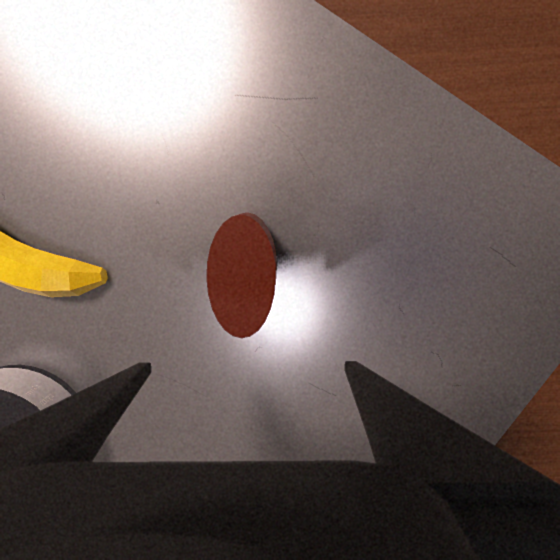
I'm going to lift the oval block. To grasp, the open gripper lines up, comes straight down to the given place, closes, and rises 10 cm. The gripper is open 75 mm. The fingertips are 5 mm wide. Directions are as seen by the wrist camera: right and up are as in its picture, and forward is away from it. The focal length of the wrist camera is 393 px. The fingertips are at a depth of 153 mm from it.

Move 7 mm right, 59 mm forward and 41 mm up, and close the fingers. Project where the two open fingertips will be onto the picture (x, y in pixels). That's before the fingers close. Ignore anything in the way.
(199, 267) and (339, 266)

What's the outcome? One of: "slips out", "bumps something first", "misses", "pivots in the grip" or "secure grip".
secure grip

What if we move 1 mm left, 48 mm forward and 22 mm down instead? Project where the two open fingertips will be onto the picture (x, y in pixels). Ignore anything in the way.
(181, 390) and (327, 389)

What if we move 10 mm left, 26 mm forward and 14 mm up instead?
(147, 324) and (312, 323)

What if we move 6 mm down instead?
(151, 383) and (344, 382)

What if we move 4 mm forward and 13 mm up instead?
(154, 332) and (343, 331)
